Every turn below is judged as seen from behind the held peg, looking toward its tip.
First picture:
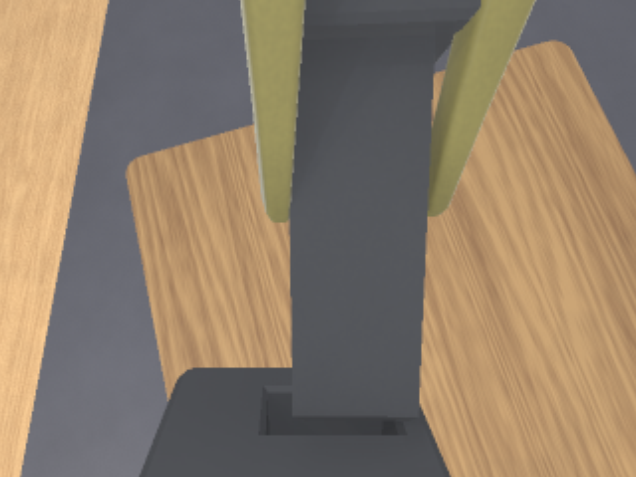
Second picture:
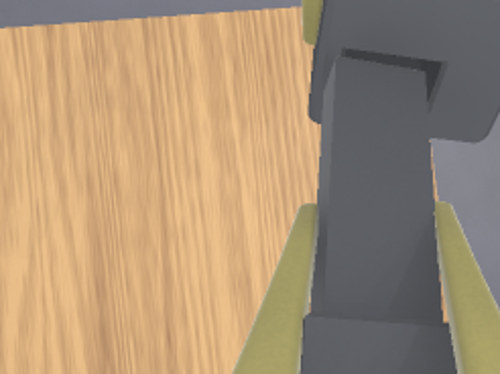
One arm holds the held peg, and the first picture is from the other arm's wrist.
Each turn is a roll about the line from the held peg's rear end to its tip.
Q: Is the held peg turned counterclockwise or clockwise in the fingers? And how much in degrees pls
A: Clockwise, 15 degrees
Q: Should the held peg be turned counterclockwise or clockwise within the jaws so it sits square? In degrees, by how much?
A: Counterclockwise, 15 degrees
